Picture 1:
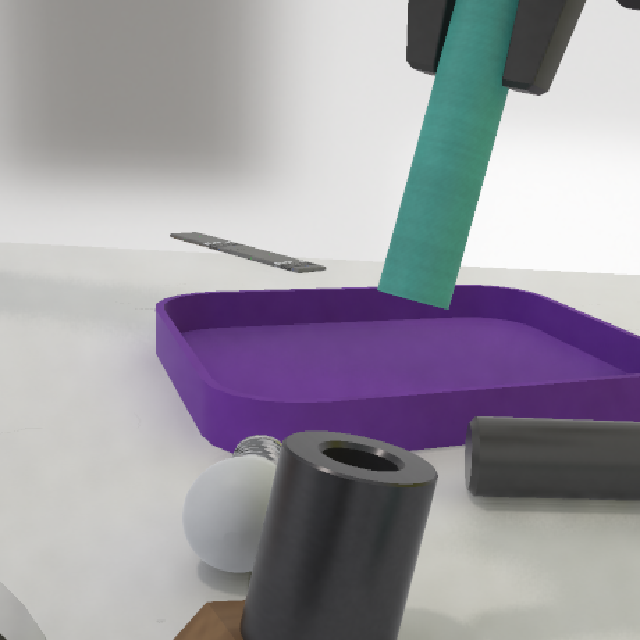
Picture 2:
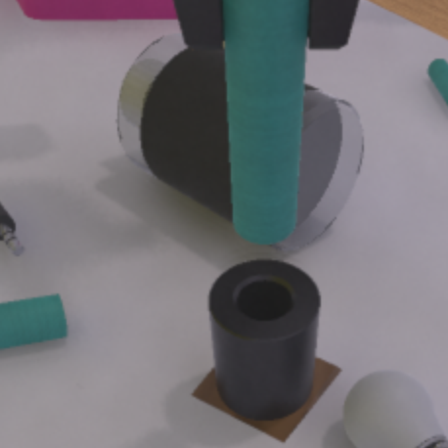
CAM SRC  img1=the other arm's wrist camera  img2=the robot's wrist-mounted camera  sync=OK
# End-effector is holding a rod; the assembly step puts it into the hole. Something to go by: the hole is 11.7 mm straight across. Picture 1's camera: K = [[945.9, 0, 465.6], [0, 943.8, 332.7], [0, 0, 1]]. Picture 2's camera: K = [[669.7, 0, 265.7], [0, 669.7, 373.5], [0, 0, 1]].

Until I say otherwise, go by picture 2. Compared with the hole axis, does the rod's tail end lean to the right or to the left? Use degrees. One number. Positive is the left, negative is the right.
-0.3
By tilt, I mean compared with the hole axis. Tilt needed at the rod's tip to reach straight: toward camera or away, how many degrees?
Toward, 4.4°
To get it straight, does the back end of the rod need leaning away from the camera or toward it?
Away from the camera
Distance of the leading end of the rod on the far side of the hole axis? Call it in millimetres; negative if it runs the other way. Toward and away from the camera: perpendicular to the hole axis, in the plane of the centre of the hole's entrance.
-4.6
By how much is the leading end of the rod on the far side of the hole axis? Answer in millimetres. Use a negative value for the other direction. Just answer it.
-4.6
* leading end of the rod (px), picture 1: [412, 299]
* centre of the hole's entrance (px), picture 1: [361, 455]
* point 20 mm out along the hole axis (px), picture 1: [393, 327]
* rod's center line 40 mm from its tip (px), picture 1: [483, 41]
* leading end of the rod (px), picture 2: [264, 221]
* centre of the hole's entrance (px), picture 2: [264, 297]
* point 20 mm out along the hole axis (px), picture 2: [264, 223]
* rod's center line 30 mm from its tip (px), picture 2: [265, 64]
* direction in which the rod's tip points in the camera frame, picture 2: [-0.01, 0.54, 0.84]
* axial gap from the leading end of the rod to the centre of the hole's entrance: 24.3 mm
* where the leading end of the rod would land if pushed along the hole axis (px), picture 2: [264, 313]
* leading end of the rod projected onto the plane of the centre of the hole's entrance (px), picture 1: [375, 451]
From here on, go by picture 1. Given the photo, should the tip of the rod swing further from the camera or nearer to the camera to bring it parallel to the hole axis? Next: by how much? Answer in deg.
further, 4.1 degrees
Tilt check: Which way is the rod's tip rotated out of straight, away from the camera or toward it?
The tip is rotated 4.1° toward the camera.
